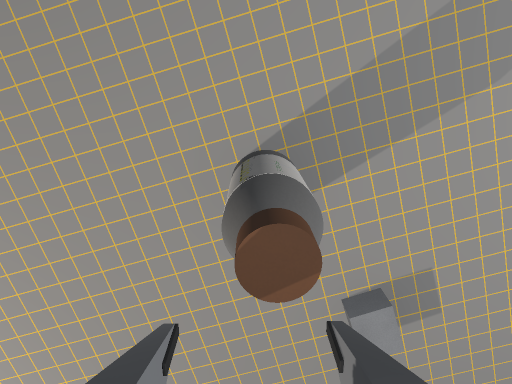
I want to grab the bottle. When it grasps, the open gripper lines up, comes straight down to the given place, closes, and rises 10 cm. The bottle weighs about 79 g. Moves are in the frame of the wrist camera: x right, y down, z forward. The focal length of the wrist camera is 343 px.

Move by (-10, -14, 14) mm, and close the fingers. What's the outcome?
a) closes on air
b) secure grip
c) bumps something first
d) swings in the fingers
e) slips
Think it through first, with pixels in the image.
Open fingertips: (159, 277) and (291, 275)
Their height above the table: 81 mm
Way in: a finger hits the bottle at (299, 296).
Answer: c

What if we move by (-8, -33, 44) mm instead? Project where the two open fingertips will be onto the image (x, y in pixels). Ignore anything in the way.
(183, 219) and (290, 218)

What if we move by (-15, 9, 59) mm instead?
(176, 300) and (274, 299)
